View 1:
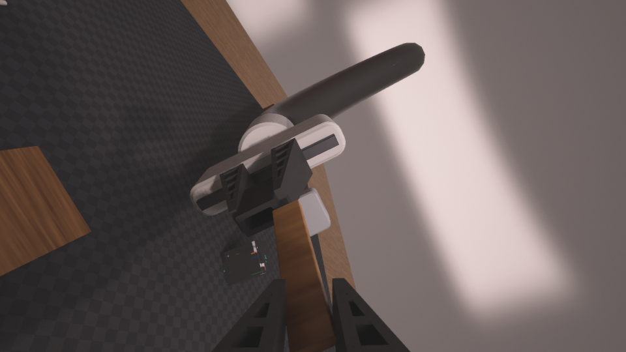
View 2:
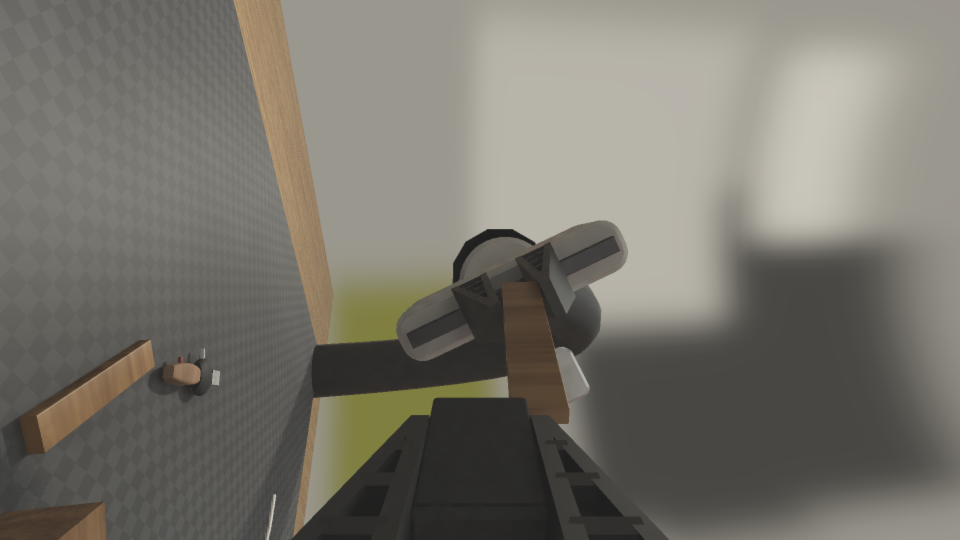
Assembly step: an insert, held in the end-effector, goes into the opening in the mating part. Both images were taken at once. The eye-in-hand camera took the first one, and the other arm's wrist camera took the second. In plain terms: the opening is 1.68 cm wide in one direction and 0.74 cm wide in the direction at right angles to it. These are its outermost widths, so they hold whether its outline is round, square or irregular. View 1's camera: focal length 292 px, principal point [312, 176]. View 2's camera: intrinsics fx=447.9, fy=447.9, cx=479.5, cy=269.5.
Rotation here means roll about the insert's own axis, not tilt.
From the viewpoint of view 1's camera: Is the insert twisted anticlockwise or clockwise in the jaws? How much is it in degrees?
anticlockwise, 22°
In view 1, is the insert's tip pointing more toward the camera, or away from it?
away
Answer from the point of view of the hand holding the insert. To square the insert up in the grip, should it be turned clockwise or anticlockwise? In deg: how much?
clockwise, 22°
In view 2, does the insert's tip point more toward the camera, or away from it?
toward
